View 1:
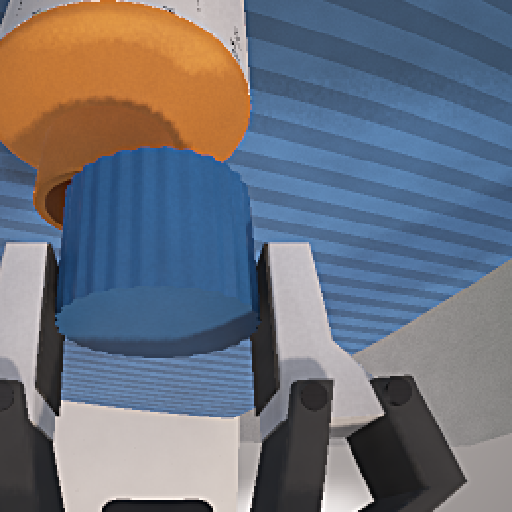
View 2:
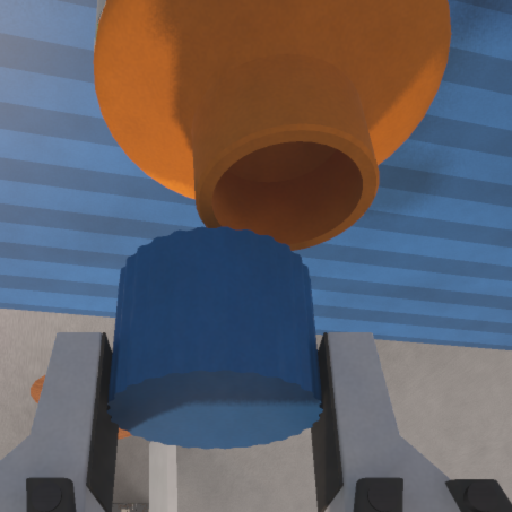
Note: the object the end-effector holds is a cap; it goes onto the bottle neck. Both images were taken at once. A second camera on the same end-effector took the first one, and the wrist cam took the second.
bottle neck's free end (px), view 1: (102, 210)
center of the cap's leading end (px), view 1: (157, 203)
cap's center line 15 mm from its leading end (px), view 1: (157, 265)
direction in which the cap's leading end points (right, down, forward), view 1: [0.00, -0.87, 0.49]
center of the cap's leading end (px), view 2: (214, 286)
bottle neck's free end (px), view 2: (286, 199)
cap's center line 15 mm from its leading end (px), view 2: (214, 350)
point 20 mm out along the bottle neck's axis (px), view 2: (300, 285)
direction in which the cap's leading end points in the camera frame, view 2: [0.00, -0.87, 0.49]
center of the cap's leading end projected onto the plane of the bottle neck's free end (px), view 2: (212, 255)
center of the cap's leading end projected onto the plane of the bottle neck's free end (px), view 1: (159, 172)
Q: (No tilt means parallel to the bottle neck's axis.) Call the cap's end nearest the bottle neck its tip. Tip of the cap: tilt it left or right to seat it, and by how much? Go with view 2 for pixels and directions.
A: Left by 3°
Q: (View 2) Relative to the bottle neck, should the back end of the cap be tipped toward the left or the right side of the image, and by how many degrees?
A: Toward the right side, 3 degrees
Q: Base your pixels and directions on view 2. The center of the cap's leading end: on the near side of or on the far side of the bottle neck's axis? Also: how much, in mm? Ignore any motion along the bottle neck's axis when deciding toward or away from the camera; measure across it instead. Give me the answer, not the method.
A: 15.3 mm to the far side
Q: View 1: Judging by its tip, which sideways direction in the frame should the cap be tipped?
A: Right
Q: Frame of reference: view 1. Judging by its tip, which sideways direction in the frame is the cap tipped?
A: Left
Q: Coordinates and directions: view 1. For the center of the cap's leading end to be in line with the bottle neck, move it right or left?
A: left
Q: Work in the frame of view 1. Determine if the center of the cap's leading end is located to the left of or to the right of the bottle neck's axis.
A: right
